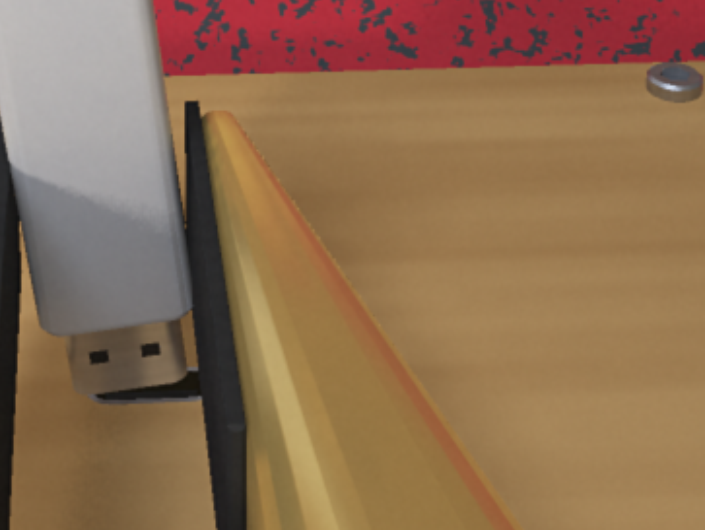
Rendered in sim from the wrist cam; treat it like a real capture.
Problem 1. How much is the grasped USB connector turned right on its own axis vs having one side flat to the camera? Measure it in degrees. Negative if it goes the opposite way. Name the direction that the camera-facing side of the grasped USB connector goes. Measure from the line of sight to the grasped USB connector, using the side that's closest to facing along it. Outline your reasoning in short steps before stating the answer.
Across its tip, its midline runs from [73, 388] to [187, 372]
Square to the camera, that would run from [73, 391] to [186, 369]
So it's rolled about 4° left
=> -4
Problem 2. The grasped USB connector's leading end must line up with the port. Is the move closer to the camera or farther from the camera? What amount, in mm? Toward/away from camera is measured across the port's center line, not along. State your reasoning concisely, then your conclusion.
Tip at [130, 380], port at [151, 385]
Gap along the axis ≈ 1.4 mm
Pushed straight in, it lands at [131, 396]
Its miss has a component of 9.8 px closer to the camera
Scale that way ≈ 9.26 px/mm
Offset = 9.8 / 9.26 = 1.1 mm
=> 1.1 mm farther
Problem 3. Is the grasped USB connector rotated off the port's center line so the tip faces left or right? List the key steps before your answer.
Tip at [130, 380]
20 mm back along its center line: [91, 139]
If it were straight, that would be at [123, 139]
The difference has a component of 32.9 px left
At about 14.91 px/mm, that's 32.9 / 14.91 = 2.2 mm
Its back end leans asin(2.2 / 20) = 6° that way, so its tip points right
=> right
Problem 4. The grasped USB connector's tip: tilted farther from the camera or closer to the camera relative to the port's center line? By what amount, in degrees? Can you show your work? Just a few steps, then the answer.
If it were straight, the grasped USB connector would be seen about 51° from end-on
It's seen about 52° from end-on
Its back end leans 52 - 51 = 1° farther from the camera, so its tip points closer to the camera
=> 1° closer
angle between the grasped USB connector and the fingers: 88°
